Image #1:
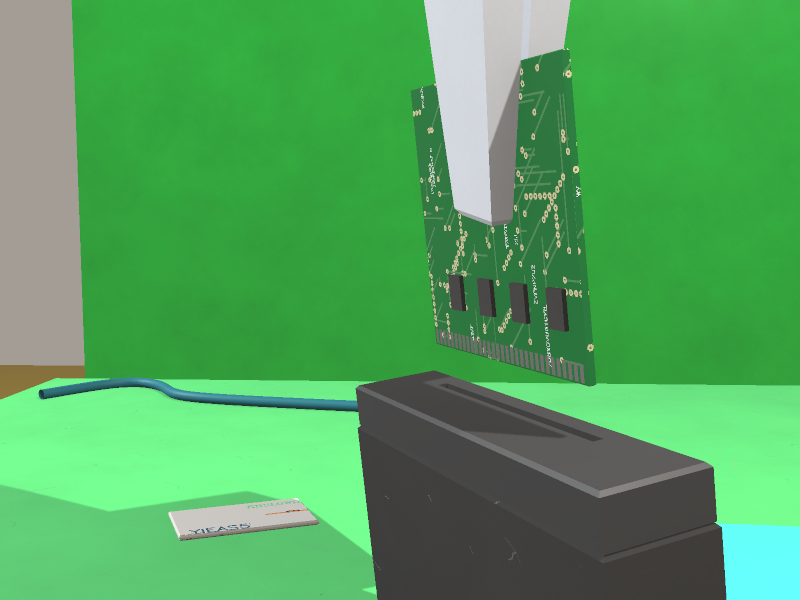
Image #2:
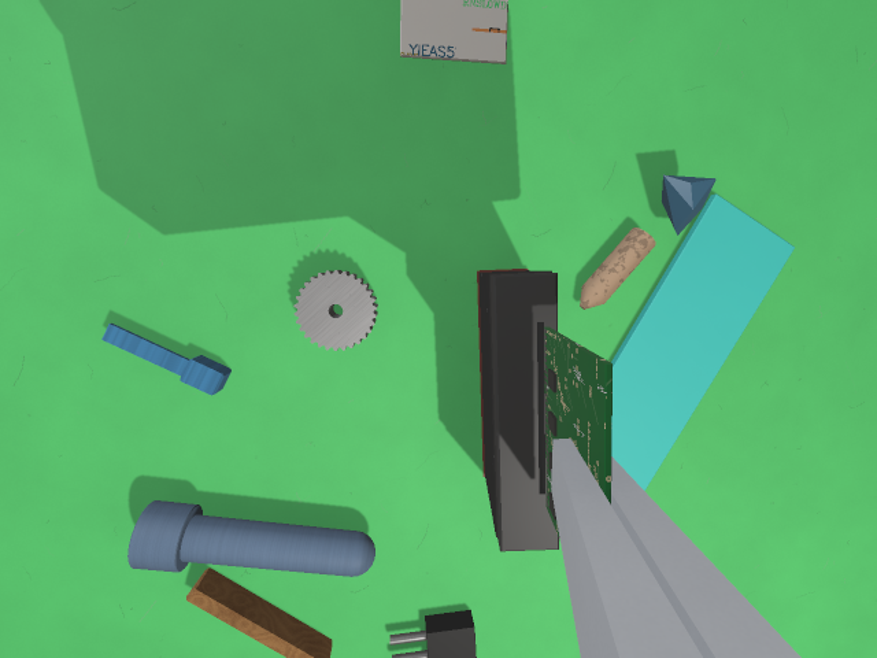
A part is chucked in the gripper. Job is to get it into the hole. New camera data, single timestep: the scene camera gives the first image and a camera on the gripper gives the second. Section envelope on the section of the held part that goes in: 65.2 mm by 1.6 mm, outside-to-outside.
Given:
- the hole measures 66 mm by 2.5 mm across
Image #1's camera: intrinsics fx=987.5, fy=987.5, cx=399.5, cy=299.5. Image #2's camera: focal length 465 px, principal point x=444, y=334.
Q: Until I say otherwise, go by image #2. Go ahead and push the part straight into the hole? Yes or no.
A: Yes. It's lined up and straight, so guide it straight in.
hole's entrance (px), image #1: x=509, y=408
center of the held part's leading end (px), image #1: x=505, y=361
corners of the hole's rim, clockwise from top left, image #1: x=438, y=385, x=447, y=383, x=602, y=438, x=591, y=441
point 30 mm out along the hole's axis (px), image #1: x=496, y=271
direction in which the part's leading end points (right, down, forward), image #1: [0.10, 0.99, 0.13]
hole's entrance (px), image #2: x=541, y=410
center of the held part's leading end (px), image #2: x=547, y=419
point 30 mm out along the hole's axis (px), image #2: x=560, y=440
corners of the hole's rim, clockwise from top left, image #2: x=537, y=323, x=543, y=323, x=545, y=493, x=539, y=493
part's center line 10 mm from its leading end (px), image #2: x=554, y=429
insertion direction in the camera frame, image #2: [0.01, -0.14, 0.99]
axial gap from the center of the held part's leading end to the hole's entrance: 10 mm
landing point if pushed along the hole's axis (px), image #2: x=541, y=410
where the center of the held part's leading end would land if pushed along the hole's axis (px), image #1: x=509, y=408
